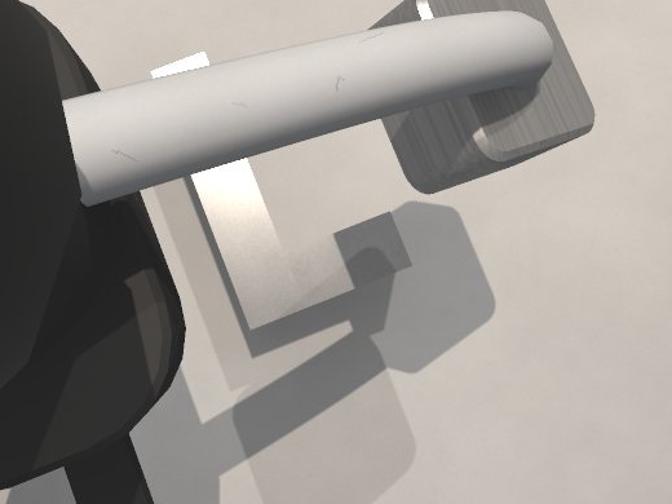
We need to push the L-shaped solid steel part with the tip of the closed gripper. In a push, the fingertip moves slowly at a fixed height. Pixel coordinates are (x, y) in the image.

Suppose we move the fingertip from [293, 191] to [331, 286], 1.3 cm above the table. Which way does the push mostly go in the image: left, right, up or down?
down

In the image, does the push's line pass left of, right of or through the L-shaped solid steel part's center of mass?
Right of it

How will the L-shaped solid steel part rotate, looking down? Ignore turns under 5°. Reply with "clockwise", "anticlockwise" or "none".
clockwise
